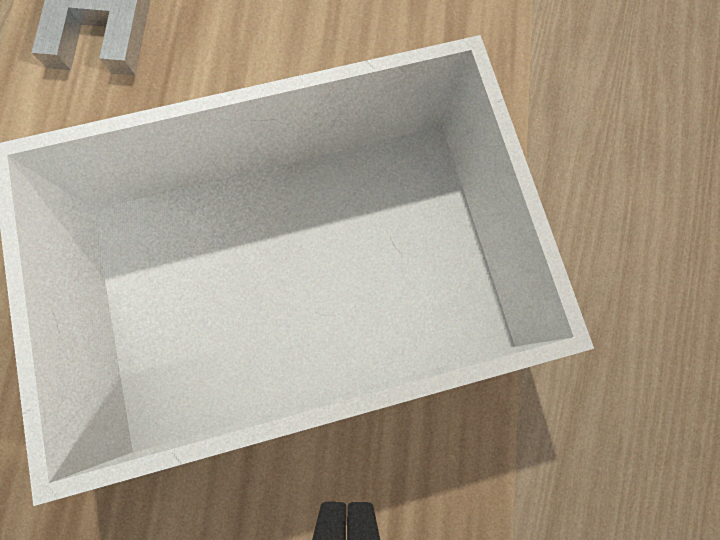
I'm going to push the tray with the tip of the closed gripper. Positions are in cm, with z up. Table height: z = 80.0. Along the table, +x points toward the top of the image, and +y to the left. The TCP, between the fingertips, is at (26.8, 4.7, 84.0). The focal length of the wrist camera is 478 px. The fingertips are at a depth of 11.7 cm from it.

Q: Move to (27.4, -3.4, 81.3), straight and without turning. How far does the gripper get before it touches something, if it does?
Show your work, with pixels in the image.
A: Path of the gripper's tip: (346, 521) to (611, 471)
Height above the table: 4.0 cm to 1.3 cm
Nothing is in the way.
Answer: All the way

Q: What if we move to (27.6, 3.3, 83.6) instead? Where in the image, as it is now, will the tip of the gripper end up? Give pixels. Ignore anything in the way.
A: (400, 483)

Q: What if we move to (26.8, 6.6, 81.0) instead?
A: (284, 491)

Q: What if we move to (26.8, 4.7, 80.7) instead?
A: (347, 489)

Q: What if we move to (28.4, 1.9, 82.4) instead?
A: (444, 442)
